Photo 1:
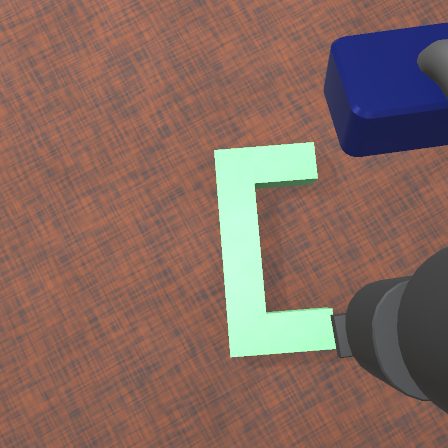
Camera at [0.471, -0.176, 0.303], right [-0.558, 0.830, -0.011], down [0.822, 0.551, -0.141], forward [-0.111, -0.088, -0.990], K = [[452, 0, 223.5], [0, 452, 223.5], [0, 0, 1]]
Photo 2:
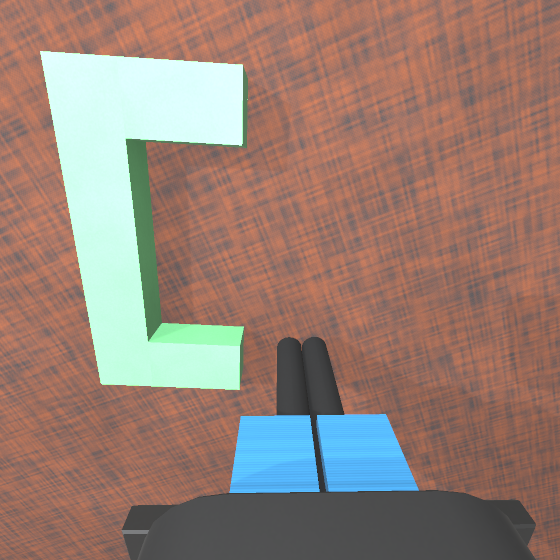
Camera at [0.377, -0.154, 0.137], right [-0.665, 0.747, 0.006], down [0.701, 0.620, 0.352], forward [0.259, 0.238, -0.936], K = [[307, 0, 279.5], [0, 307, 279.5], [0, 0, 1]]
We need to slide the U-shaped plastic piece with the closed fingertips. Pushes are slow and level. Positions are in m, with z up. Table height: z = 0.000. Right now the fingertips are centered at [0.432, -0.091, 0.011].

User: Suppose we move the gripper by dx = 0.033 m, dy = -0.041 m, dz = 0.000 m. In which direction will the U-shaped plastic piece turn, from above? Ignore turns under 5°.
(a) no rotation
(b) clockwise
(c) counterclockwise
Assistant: b

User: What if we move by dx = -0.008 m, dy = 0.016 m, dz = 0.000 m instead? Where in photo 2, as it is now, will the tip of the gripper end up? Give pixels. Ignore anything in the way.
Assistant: [336, 358]

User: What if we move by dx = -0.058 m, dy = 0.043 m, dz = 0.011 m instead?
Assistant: [467, 334]

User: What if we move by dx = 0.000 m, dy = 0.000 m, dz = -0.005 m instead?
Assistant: [300, 344]

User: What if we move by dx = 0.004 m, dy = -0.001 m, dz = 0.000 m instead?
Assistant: [293, 354]

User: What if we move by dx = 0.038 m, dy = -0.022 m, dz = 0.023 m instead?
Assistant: [205, 410]
